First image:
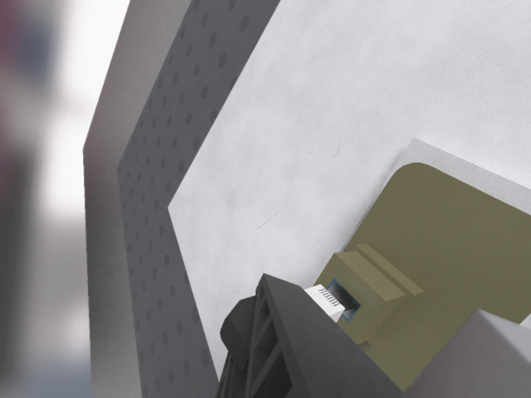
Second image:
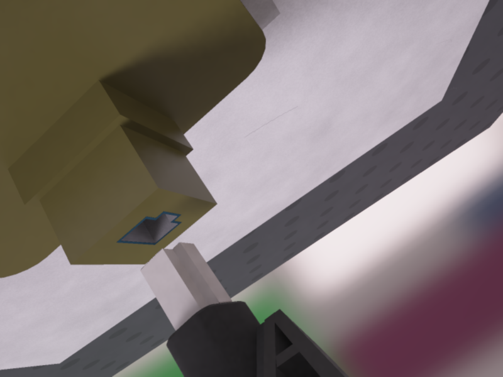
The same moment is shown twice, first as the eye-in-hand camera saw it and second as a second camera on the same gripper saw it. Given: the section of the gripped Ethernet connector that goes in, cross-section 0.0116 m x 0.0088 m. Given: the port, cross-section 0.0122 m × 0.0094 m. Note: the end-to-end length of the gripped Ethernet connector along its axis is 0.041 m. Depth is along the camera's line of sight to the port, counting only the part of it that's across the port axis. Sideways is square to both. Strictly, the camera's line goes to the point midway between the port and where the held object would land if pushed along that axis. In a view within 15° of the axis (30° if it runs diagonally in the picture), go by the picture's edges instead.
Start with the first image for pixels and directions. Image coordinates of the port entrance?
(341, 299)

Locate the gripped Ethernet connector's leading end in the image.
(328, 302)

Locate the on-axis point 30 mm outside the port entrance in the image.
(284, 314)

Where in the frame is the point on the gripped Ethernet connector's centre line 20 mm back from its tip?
(290, 318)

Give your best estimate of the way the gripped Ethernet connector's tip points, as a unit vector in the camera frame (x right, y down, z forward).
[0.73, 0.00, 0.68]

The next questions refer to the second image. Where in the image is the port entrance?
(150, 231)

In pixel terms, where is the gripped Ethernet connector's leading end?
(168, 259)

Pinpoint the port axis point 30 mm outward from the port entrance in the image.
(224, 359)

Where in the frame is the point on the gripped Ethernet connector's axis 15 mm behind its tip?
(206, 320)

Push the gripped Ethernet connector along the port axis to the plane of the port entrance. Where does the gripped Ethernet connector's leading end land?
(151, 231)

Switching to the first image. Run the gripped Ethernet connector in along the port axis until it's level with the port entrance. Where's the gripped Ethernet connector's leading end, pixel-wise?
(340, 299)

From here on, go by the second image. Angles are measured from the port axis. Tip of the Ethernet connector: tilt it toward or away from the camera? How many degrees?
Toward, 5°

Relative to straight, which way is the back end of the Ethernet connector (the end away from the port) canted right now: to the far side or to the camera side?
Camera side

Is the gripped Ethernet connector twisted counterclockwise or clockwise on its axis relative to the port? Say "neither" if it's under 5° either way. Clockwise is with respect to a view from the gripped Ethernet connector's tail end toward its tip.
neither

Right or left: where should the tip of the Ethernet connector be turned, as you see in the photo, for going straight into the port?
right

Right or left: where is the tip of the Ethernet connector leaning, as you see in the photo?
left
